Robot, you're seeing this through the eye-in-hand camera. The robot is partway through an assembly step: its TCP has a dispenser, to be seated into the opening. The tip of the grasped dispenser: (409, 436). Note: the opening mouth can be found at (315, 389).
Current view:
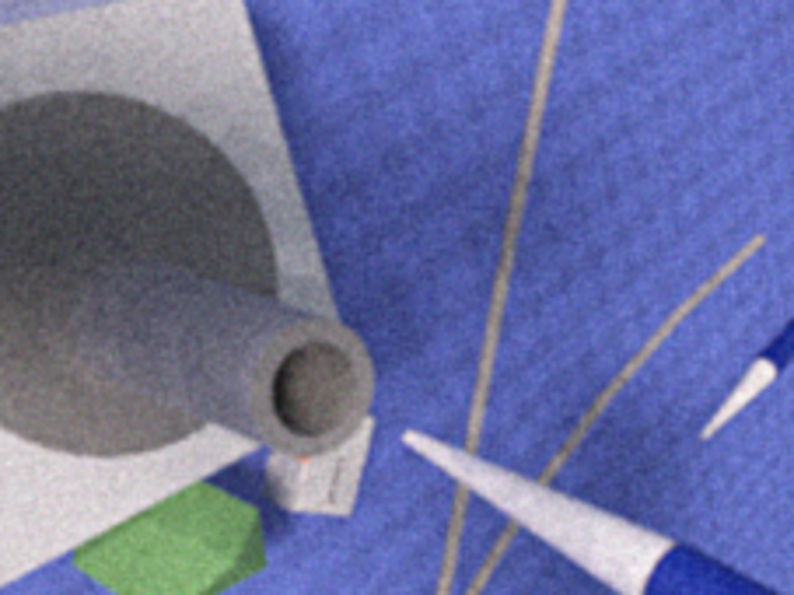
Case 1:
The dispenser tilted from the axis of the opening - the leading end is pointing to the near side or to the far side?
near side

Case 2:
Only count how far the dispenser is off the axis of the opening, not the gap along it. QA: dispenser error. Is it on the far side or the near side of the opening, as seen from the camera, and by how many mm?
Near side, 3.4 mm

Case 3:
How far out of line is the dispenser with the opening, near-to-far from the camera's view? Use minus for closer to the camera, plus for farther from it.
-3.4 mm

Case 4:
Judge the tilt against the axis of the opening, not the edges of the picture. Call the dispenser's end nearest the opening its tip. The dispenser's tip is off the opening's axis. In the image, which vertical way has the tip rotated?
Up

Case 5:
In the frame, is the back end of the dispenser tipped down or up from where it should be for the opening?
down

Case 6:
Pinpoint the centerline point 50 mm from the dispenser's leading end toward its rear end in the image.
(690, 592)

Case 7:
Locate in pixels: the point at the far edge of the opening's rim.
(352, 404)

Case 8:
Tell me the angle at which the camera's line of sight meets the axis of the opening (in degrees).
40°

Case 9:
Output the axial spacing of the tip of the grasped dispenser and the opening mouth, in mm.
25.1 mm

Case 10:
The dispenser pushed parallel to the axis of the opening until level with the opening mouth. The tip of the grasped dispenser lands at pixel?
(294, 392)
